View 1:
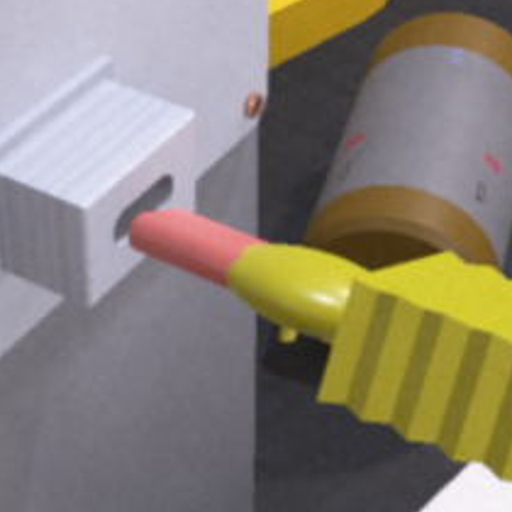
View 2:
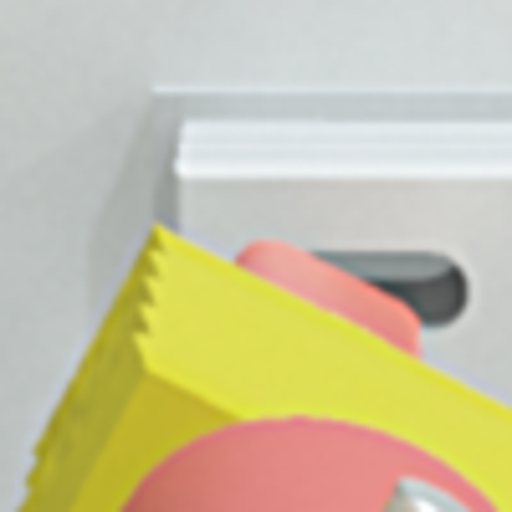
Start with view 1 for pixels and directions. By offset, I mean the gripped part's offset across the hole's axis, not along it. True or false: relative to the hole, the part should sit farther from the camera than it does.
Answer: True

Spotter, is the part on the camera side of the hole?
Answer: Yes

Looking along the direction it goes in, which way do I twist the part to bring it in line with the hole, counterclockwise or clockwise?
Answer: Twist it 28° counterclockwise.

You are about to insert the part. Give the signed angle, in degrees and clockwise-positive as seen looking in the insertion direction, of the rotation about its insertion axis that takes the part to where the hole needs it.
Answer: -28°

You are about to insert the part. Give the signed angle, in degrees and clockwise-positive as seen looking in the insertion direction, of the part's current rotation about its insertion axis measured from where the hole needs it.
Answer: +28°

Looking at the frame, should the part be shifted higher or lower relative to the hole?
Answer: Higher
